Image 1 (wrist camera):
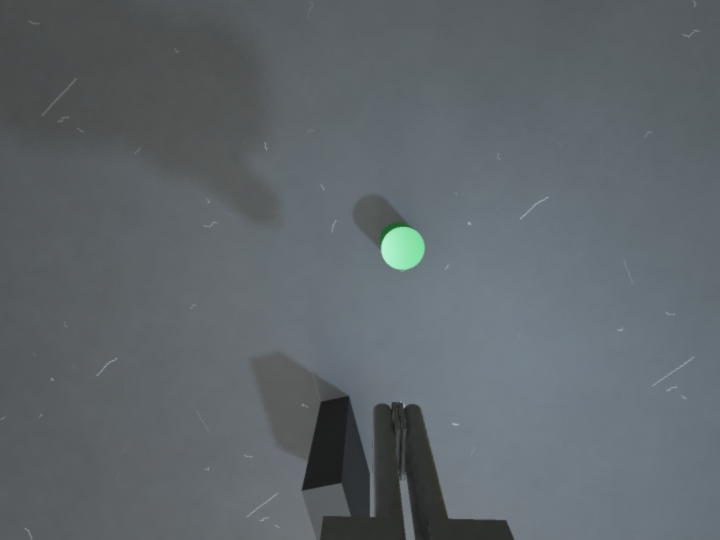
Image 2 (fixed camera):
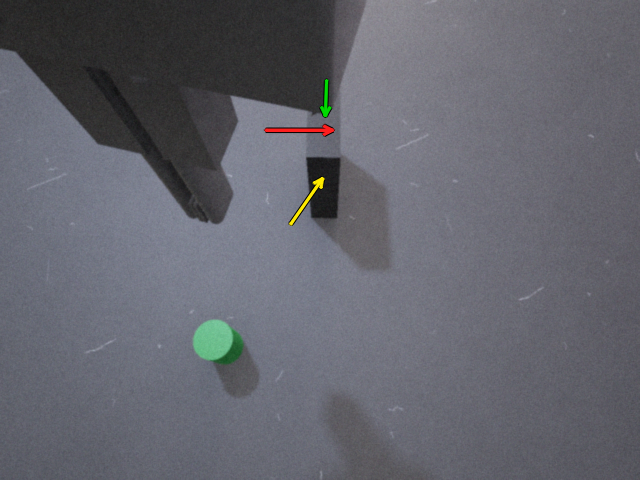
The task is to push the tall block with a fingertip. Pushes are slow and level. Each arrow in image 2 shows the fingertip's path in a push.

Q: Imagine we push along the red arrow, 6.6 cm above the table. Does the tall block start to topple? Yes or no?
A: Yes
